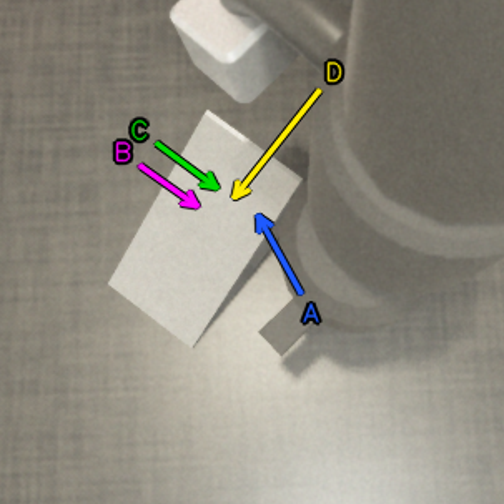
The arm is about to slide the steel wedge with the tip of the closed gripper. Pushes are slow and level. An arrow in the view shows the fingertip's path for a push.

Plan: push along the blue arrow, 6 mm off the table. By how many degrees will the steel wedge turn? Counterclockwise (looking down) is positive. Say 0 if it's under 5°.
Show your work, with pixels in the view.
The push goes from [300, 292] to [258, 216].
In the view, it goes mostly up.
The center of mass is at [219, 217]. Projected to the push's height, it's at [221, 223].
The push's line passes right of the center of mass.
Pushing up, right of the center of mass, turns it counterclockwise.
Answer: 11
